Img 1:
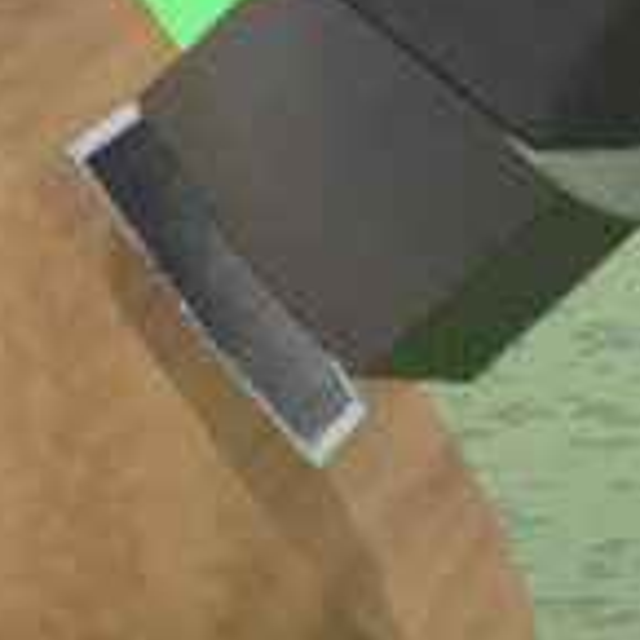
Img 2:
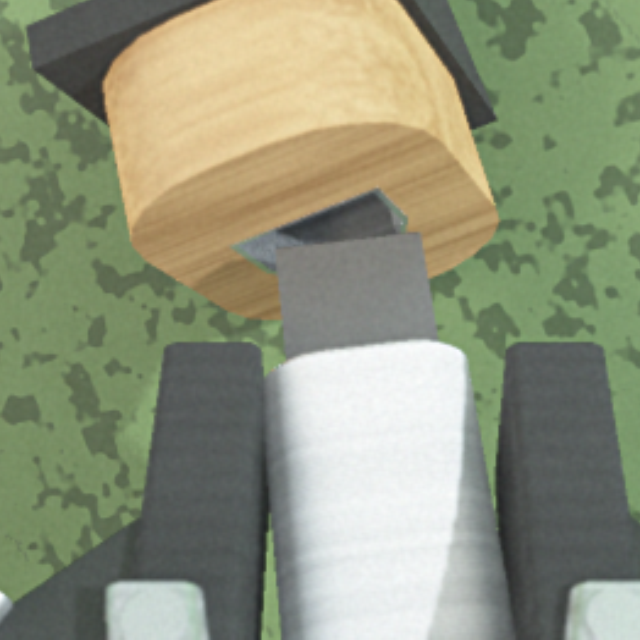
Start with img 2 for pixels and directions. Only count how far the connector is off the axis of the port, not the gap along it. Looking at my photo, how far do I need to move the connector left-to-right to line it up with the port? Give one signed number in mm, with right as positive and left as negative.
-1 mm
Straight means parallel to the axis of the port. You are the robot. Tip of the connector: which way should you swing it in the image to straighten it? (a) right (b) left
b
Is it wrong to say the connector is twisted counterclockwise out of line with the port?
Yes
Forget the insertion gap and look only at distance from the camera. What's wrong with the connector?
Too far from the camera.
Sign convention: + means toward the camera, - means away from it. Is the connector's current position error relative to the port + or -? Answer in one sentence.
The error is -.
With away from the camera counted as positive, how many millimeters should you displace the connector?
-1 mm
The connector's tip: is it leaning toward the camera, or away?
away
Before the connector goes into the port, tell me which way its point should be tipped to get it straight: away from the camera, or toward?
Toward
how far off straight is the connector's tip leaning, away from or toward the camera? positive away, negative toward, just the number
+6°
